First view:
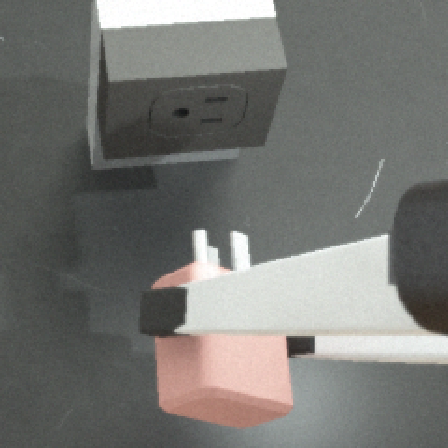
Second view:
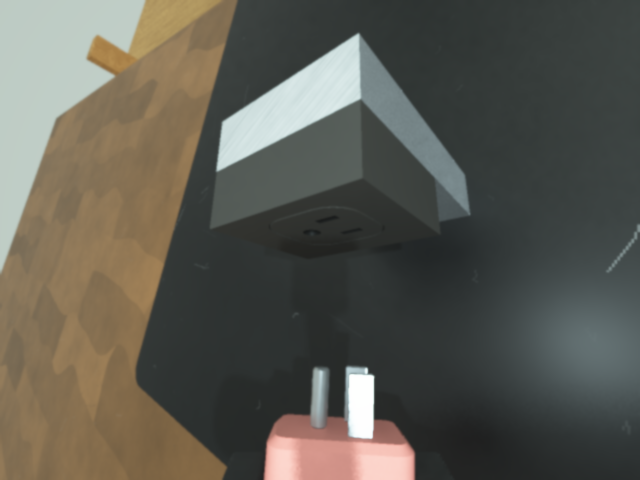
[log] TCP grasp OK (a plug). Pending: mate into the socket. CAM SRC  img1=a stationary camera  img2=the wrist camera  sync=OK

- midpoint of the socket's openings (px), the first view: (198, 111)
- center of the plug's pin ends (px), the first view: (212, 236)
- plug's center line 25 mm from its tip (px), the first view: (218, 311)
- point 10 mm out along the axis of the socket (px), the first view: (202, 137)
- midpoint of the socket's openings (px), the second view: (326, 229)
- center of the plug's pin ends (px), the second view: (341, 368)
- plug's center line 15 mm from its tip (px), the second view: (339, 424)
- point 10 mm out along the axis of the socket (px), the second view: (326, 260)
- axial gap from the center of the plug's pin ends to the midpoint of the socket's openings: 40.9 mm
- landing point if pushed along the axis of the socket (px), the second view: (340, 236)
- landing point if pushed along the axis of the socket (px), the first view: (192, 126)
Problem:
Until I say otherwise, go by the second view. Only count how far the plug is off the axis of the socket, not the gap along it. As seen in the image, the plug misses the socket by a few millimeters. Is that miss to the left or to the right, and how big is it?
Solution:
To the right, 4.6 mm
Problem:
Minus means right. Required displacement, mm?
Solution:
4.6 mm
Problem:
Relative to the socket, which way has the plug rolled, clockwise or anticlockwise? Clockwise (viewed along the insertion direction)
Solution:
clockwise
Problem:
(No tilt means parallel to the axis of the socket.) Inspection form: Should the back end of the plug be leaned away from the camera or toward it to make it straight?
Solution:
The back end should be leaned 5° toward the camera.
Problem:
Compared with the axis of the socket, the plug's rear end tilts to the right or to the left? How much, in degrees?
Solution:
left, 3°
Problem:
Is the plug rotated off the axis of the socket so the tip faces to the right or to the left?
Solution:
right
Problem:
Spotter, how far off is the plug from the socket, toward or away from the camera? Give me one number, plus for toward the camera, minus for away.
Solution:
-7.8 mm
